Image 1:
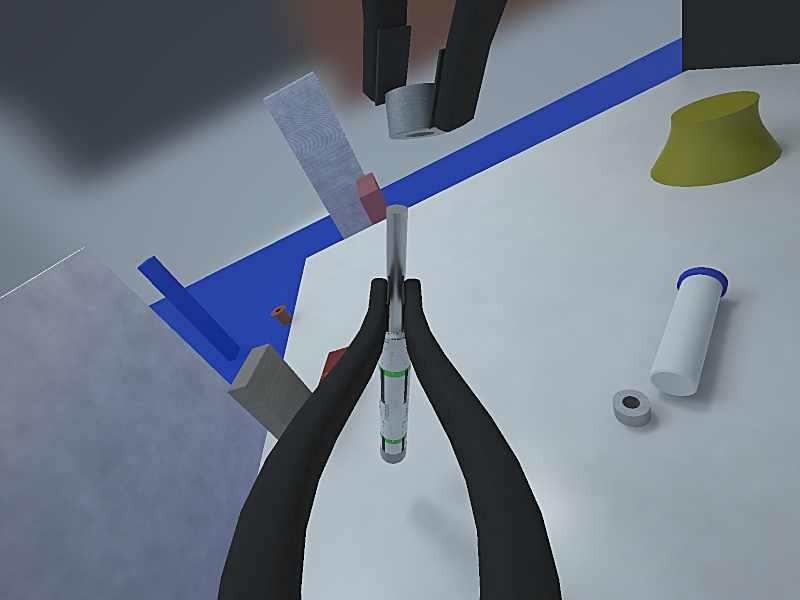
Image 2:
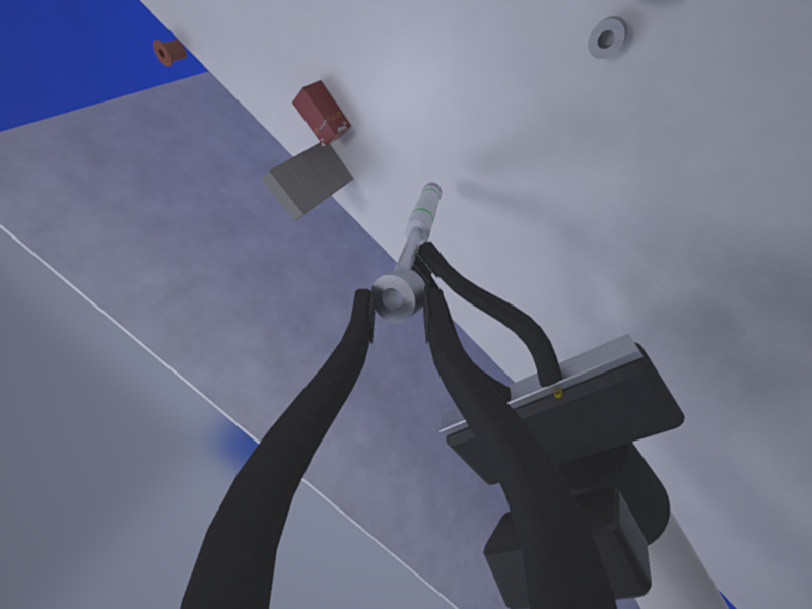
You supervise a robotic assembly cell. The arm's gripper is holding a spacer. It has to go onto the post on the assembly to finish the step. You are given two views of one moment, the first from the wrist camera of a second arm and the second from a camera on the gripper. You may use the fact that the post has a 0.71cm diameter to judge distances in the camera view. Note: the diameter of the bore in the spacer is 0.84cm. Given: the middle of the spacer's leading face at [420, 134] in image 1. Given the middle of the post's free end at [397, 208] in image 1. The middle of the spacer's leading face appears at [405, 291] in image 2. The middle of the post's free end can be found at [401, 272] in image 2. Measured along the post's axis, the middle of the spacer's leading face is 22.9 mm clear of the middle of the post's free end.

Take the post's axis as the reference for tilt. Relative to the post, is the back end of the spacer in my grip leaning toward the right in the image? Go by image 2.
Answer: No

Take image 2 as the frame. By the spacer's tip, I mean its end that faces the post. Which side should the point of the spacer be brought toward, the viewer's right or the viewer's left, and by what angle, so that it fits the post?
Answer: The viewer's left, 20°

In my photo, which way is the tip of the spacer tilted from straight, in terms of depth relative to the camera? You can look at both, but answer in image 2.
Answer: Away from the camera

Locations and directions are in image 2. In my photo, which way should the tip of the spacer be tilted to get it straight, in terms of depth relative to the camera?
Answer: Toward the camera
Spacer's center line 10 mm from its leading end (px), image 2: [393, 298]
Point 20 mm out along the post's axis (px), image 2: [393, 294]
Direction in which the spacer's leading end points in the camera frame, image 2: [0.44, -0.30, 0.84]

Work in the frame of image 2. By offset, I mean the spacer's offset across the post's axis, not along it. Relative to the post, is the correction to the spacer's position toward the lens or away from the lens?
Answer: Away from the lens

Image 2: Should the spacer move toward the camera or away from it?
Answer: away
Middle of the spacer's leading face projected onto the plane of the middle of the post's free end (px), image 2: [413, 266]
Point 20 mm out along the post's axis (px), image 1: [398, 143]
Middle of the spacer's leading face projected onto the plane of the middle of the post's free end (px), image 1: [416, 210]

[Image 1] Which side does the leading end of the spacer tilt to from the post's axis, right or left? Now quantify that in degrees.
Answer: Right, 8 degrees

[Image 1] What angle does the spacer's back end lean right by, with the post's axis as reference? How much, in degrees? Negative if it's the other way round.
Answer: -8
